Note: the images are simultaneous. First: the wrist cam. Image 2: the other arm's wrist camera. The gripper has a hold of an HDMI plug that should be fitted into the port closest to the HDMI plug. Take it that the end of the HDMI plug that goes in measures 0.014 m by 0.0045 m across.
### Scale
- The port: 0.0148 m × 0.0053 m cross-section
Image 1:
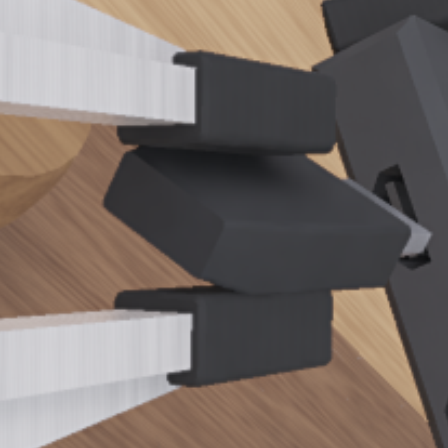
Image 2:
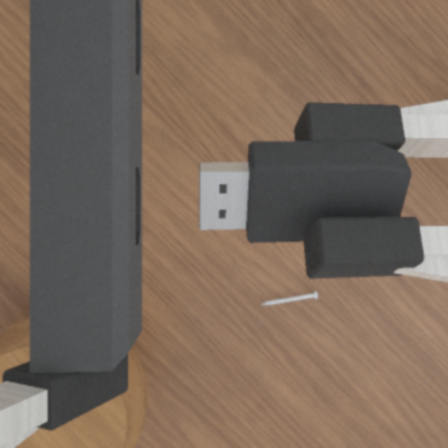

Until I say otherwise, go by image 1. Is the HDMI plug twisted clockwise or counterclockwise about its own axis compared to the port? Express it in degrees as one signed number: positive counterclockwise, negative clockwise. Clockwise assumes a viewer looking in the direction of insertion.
38
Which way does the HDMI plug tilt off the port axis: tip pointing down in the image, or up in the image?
up
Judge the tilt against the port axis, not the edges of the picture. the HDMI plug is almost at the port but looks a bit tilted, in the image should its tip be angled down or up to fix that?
its tip should be angled down.
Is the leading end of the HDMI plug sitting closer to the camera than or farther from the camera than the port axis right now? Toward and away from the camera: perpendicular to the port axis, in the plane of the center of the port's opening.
closer
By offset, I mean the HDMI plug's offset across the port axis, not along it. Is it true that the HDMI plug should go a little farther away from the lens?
Yes
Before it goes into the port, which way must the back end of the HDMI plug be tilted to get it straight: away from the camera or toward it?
The back end must be tilted 4° toward the camera.
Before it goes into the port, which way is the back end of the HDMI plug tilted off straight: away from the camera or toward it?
The back end is tilted 4° away from the camera.
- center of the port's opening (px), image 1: (398, 219)
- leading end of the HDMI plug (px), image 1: (384, 221)
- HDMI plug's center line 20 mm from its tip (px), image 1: (284, 217)
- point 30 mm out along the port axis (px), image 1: (273, 204)
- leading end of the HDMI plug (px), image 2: (199, 193)
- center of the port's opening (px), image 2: (138, 205)
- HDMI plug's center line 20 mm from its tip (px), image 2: (305, 192)
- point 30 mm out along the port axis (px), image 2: (296, 205)
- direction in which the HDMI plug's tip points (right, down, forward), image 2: [-0.99, 0.01, -0.15]
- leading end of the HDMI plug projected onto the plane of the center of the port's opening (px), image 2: (134, 194)
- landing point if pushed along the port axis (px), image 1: (425, 226)
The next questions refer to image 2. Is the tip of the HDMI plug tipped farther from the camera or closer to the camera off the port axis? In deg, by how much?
5° closer
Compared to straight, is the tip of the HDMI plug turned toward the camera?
Yes
